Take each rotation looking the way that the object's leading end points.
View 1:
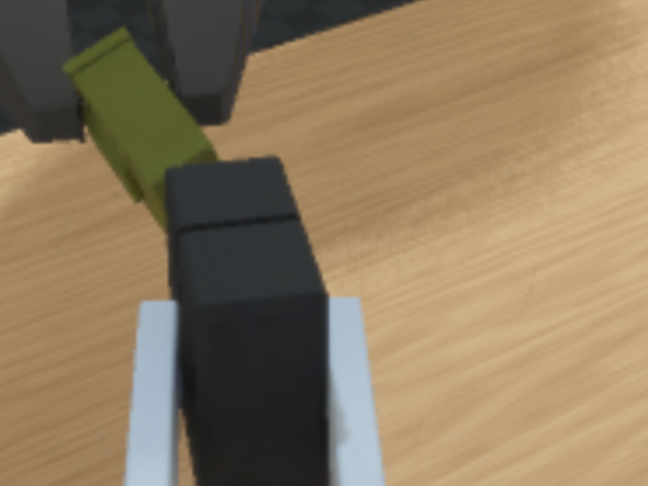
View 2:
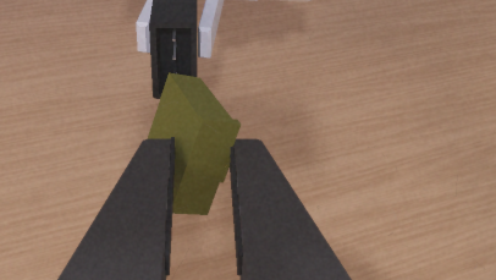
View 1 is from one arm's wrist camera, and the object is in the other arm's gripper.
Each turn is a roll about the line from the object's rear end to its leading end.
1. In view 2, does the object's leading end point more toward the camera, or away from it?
away
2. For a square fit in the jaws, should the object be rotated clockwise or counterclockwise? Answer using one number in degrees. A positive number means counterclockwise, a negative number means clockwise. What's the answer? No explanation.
19
